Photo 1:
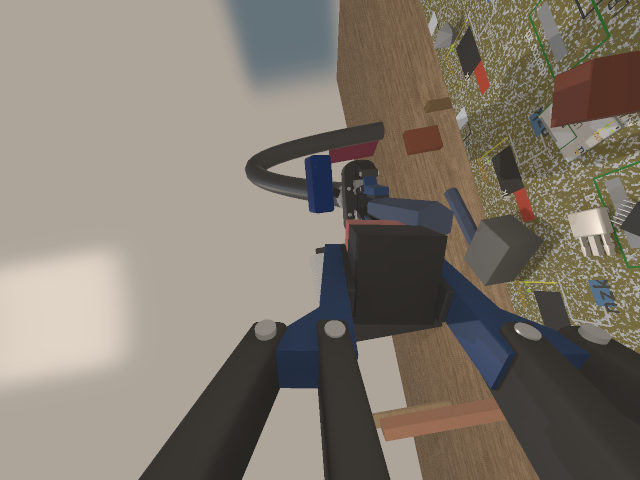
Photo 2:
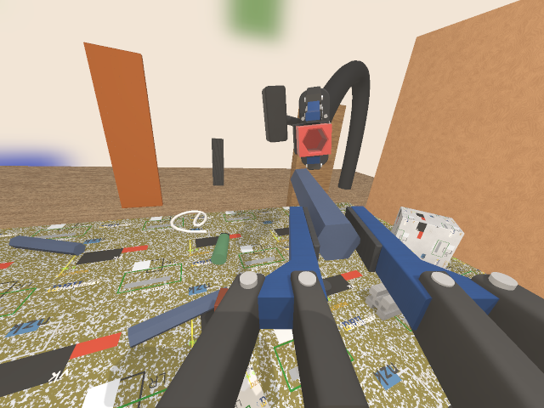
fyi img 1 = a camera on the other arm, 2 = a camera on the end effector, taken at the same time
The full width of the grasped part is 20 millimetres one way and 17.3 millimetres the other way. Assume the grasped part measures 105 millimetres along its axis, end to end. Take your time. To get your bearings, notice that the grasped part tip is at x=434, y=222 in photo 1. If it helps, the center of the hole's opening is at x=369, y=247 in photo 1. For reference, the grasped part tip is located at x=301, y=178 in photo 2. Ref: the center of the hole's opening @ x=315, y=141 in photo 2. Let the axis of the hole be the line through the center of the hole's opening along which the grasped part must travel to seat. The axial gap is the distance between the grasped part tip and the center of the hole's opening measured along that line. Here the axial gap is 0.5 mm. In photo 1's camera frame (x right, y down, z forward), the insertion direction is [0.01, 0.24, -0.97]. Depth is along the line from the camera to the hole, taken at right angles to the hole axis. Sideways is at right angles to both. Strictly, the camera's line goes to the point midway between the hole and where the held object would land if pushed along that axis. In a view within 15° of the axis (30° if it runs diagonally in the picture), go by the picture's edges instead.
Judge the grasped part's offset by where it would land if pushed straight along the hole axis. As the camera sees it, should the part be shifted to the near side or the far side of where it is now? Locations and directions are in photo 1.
the near side
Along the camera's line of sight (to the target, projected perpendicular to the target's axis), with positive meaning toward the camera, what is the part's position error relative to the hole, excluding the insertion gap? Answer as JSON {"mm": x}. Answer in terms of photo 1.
{"mm": -21}
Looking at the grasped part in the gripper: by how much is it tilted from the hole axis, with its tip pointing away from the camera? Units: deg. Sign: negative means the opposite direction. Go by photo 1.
1
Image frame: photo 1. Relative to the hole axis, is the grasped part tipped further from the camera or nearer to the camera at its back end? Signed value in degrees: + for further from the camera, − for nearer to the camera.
-1
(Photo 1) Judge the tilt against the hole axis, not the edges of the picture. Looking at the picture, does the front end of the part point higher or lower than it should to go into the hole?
higher
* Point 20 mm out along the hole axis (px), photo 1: x=362, y=238
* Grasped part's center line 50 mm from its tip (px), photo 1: x=397, y=212
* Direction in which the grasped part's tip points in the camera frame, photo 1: [0.03, 0.22, -0.97]
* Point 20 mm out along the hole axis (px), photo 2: x=320, y=143
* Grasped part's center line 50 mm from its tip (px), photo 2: x=311, y=196
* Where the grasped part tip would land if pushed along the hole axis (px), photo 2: x=301, y=178
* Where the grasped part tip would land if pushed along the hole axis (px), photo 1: x=435, y=222
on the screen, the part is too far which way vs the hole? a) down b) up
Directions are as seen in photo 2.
a
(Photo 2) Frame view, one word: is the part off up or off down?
down
